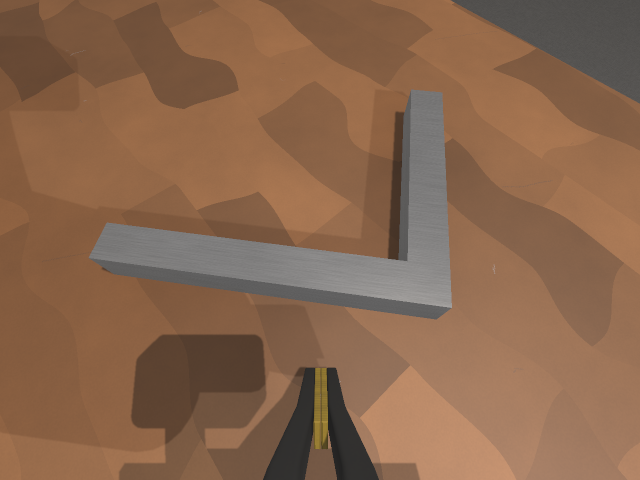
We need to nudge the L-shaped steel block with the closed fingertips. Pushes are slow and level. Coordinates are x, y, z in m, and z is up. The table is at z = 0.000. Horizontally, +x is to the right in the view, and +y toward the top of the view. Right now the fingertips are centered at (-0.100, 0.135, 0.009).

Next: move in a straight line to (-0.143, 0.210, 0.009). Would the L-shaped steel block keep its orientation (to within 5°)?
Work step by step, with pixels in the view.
The push goes from (320, 378) to (239, 226).
In the view, it goes mostly up.
The center of mass is at (339, 227).
The push's line passes left of the center of mass.
Pushing up, left of the center of mass, turns it clockwise.
Answer: No
